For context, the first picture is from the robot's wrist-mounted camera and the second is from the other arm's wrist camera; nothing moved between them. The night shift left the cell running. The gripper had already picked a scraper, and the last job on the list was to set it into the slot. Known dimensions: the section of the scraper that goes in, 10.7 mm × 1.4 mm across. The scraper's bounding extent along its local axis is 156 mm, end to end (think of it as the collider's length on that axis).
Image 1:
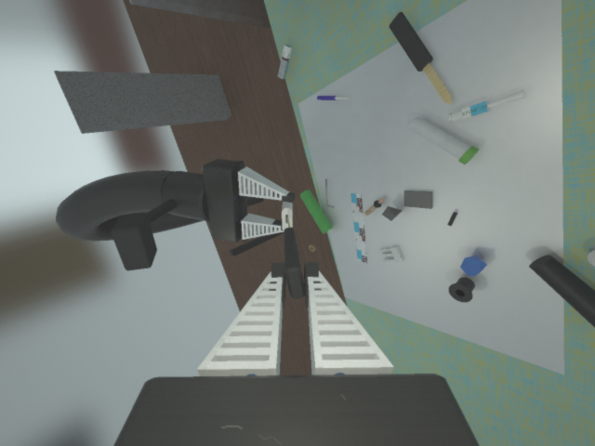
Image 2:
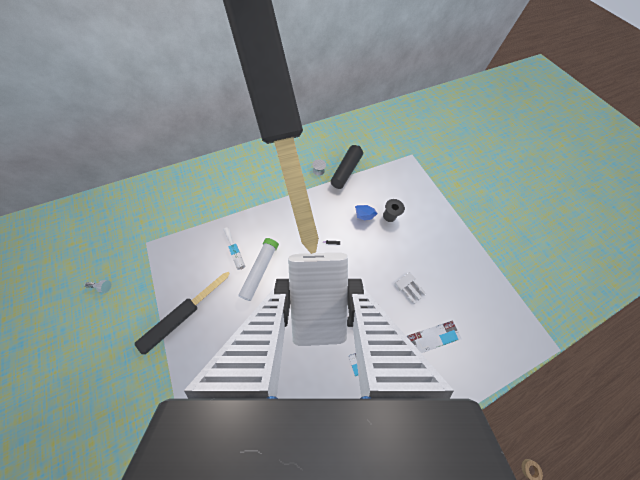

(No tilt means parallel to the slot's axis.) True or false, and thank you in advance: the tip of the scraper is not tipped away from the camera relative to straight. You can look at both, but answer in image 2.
True
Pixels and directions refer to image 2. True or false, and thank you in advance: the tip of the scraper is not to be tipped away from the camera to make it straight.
False
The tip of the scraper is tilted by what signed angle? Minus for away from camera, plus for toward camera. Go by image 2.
+2°
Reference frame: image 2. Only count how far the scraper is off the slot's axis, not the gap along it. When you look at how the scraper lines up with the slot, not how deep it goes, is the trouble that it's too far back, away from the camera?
Yes
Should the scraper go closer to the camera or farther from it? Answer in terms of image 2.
Closer
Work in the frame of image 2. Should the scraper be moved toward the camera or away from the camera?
toward the camera
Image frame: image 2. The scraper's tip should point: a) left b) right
a
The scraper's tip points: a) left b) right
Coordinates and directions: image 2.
b
